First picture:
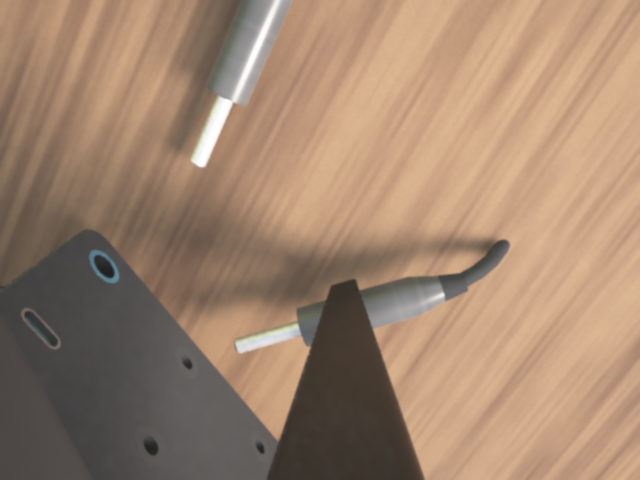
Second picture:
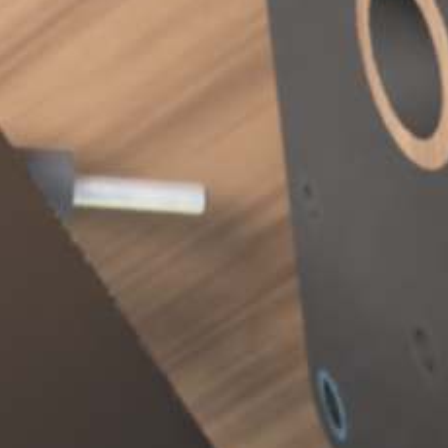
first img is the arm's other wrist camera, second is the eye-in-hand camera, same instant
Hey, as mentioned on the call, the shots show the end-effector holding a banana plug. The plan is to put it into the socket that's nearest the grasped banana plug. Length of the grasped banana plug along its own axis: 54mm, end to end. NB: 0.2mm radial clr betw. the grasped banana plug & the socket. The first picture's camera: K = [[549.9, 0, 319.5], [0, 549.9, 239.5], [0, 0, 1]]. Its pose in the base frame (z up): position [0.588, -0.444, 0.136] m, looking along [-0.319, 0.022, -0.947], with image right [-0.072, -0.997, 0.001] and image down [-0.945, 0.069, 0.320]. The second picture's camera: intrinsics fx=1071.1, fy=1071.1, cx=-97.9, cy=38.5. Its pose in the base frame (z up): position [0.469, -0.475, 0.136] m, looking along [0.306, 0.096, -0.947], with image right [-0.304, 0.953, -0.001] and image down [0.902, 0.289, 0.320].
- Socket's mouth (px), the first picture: (186, 362)
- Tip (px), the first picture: (236, 346)
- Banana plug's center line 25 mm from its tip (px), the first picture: (329, 320)
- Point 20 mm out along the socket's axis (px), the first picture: (248, 323)
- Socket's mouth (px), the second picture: (310, 201)
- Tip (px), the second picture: (204, 199)
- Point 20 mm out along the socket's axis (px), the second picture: (158, 230)
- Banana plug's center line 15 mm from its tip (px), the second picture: (89, 190)
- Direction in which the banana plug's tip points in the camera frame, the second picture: [1.00, 0.07, 0.03]
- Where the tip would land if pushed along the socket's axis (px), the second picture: (308, 179)
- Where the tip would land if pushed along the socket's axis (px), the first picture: (194, 371)

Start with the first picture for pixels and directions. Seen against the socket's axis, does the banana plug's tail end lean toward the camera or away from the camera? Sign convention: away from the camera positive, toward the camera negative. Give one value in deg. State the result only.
6

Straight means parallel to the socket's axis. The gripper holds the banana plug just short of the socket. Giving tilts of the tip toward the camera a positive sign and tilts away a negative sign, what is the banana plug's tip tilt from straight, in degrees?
+6°

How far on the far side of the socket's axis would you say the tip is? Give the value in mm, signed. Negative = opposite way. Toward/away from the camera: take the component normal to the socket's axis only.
1.0

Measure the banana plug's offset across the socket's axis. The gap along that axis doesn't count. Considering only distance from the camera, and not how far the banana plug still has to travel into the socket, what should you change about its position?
Move it closer to the camera

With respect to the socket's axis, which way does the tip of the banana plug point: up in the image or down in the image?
Up

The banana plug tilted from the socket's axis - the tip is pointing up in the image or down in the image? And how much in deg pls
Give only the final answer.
Up, 16°
